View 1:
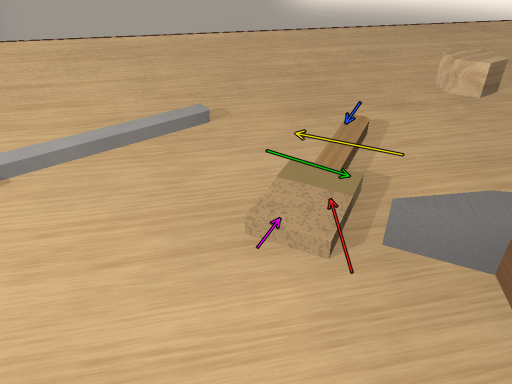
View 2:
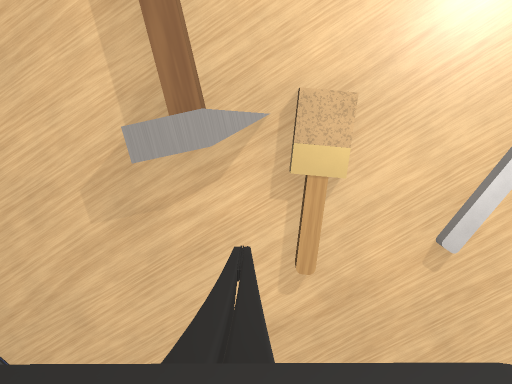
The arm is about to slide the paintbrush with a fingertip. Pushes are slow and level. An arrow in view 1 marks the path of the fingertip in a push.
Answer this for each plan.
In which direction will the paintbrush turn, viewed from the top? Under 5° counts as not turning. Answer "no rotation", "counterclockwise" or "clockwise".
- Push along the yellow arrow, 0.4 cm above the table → counterclockwise
